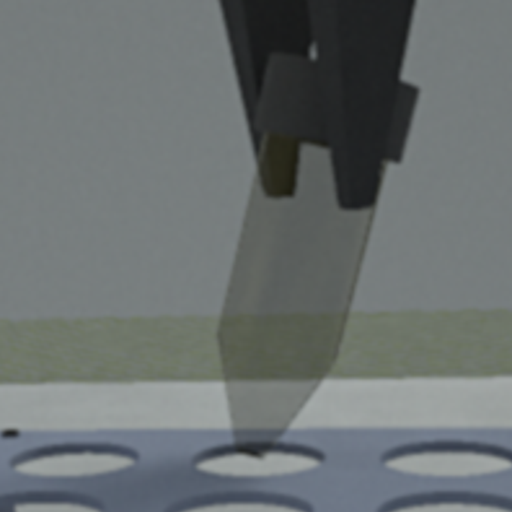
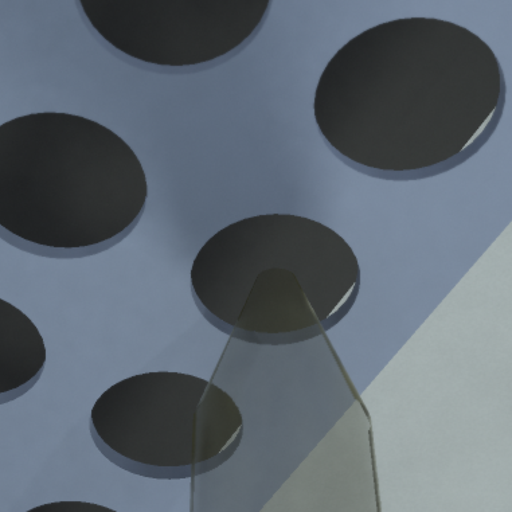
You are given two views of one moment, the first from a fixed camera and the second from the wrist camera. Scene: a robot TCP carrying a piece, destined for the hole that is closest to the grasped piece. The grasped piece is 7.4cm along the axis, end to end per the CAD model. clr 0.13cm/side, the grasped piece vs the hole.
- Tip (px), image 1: (250, 454)
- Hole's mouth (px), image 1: (257, 458)
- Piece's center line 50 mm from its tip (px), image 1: (313, 199)
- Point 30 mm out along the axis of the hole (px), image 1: (254, 305)
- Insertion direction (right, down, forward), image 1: [0.05, 0.95, 0.31]
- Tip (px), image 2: (276, 278)
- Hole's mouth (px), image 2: (274, 282)
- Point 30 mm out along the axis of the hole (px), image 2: (291, 457)
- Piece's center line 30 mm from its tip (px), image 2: (283, 492)
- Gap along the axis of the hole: 1 mm
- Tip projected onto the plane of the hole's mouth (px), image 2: (275, 274)
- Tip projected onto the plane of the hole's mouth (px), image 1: (250, 458)
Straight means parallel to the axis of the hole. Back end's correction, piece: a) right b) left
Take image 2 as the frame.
a
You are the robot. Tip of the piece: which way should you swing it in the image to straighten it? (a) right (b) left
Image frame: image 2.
b
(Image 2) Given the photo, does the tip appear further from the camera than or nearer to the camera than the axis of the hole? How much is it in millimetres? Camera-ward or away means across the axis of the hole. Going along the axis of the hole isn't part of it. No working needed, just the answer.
Nearer, 2 mm
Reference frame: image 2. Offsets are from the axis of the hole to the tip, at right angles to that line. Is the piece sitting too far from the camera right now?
No
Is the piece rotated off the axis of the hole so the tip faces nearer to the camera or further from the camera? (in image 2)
Nearer
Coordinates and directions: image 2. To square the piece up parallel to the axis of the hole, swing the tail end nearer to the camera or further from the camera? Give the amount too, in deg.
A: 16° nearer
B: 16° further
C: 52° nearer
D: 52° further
A
